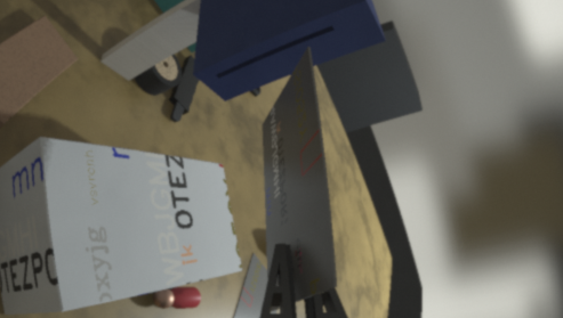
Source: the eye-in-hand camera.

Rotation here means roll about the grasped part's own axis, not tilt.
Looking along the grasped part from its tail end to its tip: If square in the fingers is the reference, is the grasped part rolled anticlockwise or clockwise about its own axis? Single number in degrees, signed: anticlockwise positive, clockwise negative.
-15

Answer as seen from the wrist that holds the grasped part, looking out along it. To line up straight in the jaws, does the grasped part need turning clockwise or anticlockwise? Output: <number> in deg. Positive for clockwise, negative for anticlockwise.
-15

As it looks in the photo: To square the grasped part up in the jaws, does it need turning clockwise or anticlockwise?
Anticlockwise

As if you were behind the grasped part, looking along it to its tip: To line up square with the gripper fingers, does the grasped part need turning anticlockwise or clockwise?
Anticlockwise
